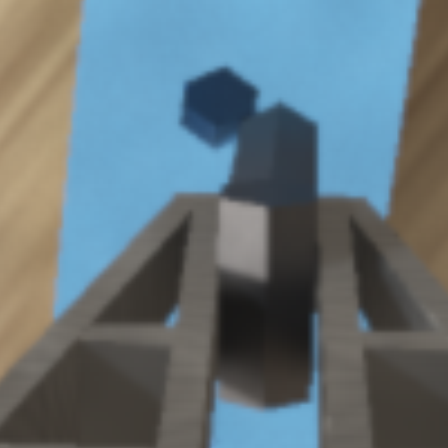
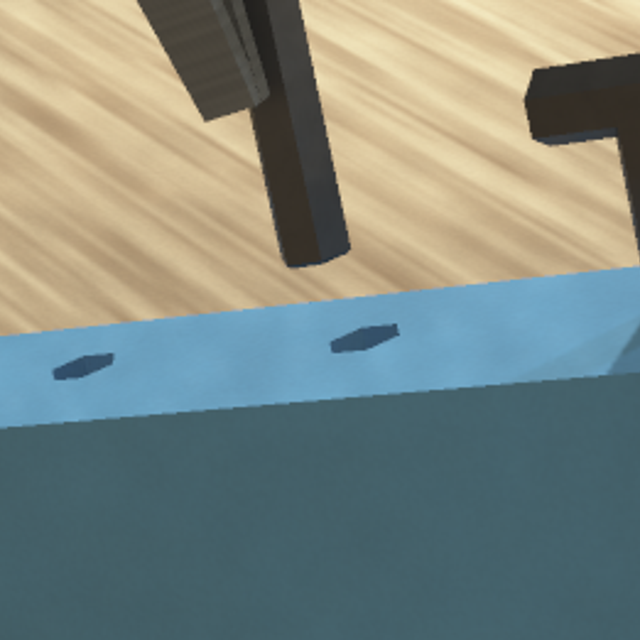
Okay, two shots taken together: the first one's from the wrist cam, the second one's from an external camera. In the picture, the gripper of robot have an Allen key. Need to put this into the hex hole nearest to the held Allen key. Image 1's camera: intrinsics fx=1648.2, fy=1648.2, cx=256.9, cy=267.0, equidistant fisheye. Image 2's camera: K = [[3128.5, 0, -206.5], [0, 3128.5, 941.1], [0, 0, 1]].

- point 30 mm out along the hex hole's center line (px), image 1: [215, 191]
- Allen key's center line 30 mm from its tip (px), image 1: [269, 239]
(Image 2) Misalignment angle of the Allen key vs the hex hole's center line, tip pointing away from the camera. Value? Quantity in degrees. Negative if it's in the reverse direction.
-2.2
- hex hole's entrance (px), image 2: [364, 338]
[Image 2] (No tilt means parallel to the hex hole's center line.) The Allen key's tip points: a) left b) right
a
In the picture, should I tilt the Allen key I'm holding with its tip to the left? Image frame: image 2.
No
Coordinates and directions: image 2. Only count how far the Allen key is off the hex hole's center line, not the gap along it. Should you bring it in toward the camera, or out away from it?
Out away from it
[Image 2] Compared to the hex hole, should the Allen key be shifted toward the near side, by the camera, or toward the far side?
Toward the far side, 4.7 mm.
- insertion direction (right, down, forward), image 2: [0.30, 0.86, 0.41]
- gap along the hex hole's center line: 11.3 mm
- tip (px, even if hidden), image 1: [279, 143]
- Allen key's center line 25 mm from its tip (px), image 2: [266, 23]
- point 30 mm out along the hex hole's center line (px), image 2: [299, 69]
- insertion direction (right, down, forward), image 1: [-0.01, -0.31, 0.95]
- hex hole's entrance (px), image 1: [220, 108]
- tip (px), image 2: [317, 258]
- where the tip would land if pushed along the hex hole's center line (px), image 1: [276, 115]
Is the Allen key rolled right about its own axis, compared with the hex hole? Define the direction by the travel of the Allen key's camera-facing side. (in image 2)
yes
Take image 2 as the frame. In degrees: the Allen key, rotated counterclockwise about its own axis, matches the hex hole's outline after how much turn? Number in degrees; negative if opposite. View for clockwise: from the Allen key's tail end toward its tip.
-6.1
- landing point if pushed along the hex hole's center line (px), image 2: [341, 358]
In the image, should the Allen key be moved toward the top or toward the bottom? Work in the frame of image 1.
Top
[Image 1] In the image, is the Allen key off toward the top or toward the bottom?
Bottom
